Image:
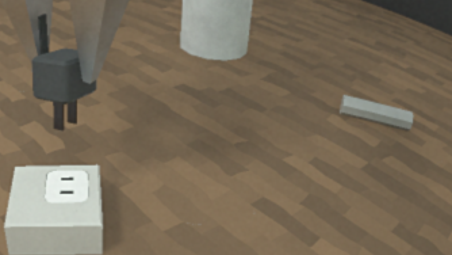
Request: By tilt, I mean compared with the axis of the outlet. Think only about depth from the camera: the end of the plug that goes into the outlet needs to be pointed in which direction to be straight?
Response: Away from the camera
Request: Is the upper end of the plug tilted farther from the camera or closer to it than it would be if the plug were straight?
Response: farther
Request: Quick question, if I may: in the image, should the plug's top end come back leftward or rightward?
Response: It should come back 2° leftward.
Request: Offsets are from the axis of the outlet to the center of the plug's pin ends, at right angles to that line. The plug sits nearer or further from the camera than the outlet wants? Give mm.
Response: Further, 14.2 mm.
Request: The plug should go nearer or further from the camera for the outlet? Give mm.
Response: Nearer, 14.2 mm.
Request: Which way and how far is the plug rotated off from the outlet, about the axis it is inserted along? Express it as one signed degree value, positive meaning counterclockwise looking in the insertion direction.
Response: -34°
